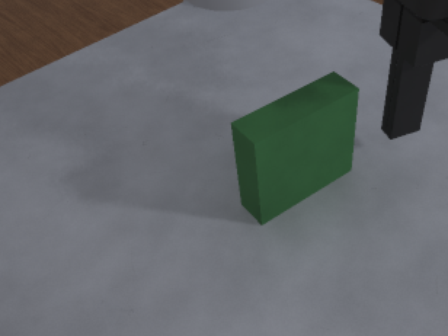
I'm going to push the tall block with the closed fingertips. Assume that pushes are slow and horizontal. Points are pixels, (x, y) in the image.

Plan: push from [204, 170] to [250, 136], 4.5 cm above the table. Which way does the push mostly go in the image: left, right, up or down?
right

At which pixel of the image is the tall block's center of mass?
[297, 149]

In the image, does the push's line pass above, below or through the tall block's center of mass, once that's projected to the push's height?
Above it

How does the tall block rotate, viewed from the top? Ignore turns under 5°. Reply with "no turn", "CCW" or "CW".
CW
